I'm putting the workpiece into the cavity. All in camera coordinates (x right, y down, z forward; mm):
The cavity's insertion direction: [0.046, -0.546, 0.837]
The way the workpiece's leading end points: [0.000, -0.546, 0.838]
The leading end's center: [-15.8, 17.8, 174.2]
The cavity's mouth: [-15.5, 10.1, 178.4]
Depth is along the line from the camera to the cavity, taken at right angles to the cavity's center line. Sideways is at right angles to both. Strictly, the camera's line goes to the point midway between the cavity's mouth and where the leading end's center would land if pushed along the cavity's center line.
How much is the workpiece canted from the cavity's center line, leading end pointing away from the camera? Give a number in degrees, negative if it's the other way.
0.6
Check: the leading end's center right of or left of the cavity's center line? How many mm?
right, 0.8 mm
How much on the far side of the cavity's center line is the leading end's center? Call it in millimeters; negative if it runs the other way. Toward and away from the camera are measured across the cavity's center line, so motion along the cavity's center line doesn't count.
4.1
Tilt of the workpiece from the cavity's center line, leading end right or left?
left
